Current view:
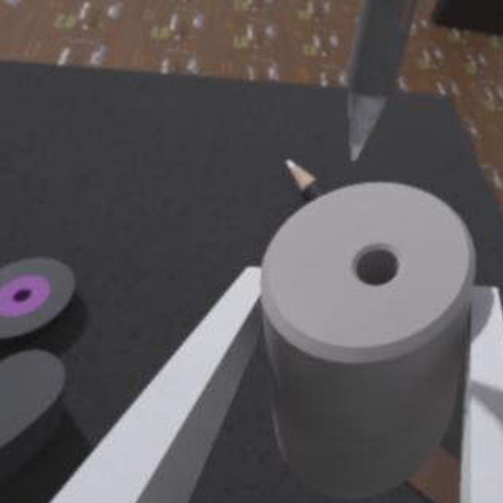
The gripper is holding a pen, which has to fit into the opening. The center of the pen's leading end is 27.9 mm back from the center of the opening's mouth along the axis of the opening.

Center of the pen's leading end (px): x=353, y=159
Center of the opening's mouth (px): x=377, y=263
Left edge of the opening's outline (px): x=355, y=265
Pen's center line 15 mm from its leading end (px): x=369, y=88
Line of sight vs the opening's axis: 39.6°
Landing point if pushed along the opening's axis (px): x=352, y=269
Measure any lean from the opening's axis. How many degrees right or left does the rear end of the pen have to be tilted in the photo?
9.7° left.
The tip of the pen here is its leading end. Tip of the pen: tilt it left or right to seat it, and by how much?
Right by 9.7°
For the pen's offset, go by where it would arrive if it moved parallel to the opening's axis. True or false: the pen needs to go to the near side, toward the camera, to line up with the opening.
False
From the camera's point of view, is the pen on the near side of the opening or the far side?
The near side.
